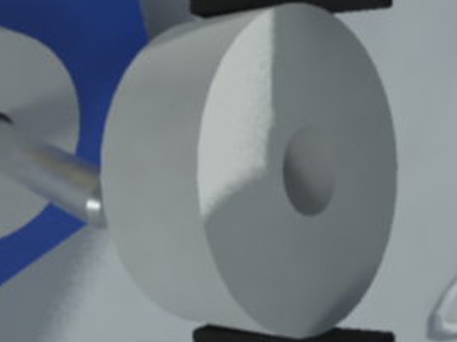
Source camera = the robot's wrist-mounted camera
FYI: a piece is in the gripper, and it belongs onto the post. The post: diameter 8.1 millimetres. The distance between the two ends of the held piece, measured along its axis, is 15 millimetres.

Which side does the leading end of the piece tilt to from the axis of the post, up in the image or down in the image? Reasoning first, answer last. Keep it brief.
Leading end at (212, 171)
10 mm back along its center line: (276, 171)
If it were straight, that would be at (272, 197)
The difference has a component of 25.1 px up in the image
At about 8.53 px/mm, that's 25.1 / 8.53 = 2.9 mm
Its rear end leans asin(2.9 / 10) = 17° that way, so its leading end points down in the image
Answer: Down
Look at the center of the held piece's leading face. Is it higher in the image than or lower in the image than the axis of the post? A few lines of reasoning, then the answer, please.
Leading end at (212, 171), post at (114, 205)
Gap along the axis ≈ 16.1 mm
Pushed straight on, it lands at (130, 136)
Its miss has a component of 69.0 px up in the image
Scale that way ≈ 7.11 px/mm
Offset = 69.0 / 7.11 = 9.7 mm
Answer: Higher
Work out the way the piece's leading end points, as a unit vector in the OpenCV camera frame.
[-0.67, 0.00, 0.74]
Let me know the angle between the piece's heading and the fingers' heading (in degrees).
18 degrees
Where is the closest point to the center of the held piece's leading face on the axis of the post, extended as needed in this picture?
(193, 247)
